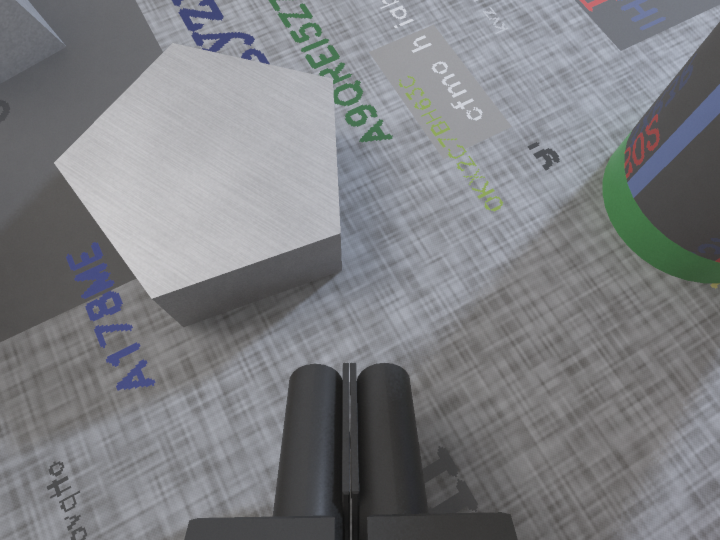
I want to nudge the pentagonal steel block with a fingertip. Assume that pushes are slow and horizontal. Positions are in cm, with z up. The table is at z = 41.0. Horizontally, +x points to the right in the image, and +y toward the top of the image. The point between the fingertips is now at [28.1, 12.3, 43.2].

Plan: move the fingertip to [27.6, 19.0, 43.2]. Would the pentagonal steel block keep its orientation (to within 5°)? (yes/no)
no

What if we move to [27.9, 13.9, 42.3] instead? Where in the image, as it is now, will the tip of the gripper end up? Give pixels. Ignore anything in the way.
[341, 342]

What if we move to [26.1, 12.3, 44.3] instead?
[257, 393]

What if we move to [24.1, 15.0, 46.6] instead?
[142, 230]

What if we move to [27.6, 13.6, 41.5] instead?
[330, 359]
